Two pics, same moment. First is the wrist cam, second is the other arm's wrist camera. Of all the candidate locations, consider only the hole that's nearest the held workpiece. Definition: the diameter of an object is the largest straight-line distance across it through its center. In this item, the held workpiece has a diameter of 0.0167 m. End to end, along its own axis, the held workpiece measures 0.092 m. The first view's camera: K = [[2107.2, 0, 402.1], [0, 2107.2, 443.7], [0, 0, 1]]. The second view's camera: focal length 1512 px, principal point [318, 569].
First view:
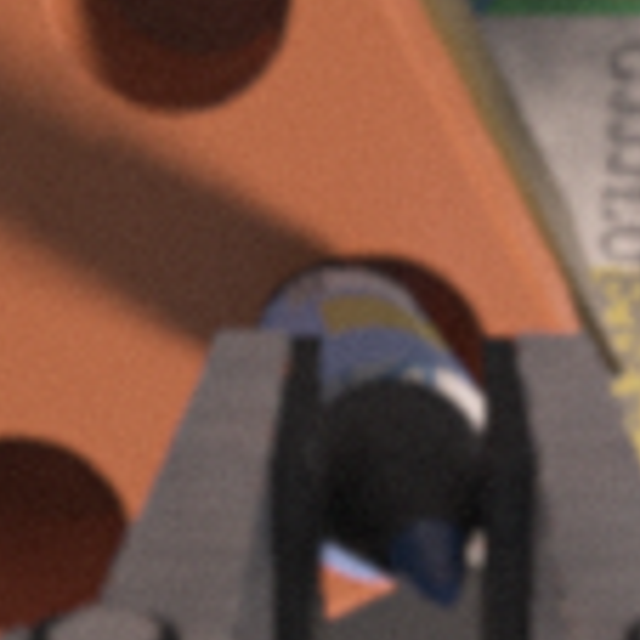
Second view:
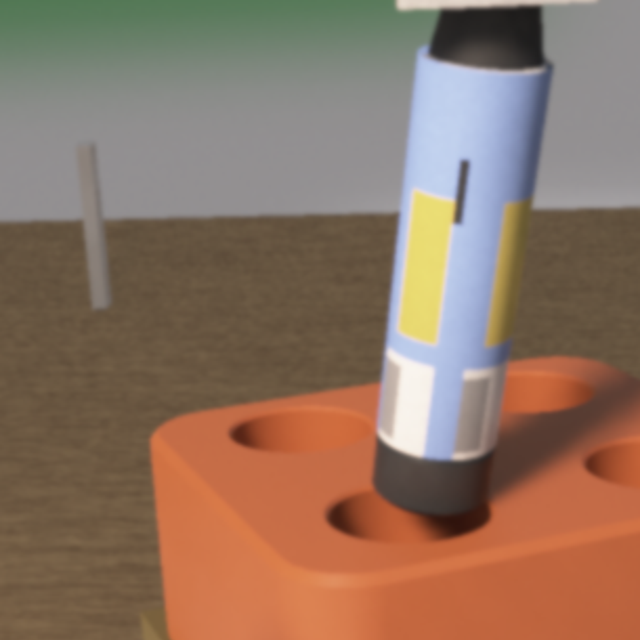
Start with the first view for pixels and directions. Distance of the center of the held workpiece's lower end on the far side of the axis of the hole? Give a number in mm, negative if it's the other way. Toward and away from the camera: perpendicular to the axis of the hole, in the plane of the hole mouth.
-2.4
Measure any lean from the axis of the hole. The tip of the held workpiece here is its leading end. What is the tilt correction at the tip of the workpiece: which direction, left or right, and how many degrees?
Right, 5°
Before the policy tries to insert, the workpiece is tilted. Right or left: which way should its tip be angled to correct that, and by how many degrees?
Right, 5 degrees
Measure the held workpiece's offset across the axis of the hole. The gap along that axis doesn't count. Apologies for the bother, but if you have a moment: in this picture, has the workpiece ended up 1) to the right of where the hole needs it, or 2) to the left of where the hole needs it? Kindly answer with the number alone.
2
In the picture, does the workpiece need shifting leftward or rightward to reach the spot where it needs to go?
It needs shifting rightward.
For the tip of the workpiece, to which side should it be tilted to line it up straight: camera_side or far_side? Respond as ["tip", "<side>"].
["tip", "camera_side"]
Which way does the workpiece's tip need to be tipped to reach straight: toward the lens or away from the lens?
Toward the lens, by 8°.
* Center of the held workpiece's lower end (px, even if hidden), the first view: [335, 341]
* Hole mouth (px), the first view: [372, 362]
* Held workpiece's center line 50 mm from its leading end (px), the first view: [380, 444]
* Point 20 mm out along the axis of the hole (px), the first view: [369, 427]
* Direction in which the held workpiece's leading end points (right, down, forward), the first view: [-0.10, -0.21, 0.97]
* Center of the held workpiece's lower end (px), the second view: [429, 492]
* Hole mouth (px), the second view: [409, 510]
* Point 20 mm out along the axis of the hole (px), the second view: [406, 372]
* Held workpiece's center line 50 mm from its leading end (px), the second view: [475, 138]
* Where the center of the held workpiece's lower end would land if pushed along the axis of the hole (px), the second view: [429, 501]
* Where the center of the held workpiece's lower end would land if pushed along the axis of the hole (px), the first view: [336, 337]
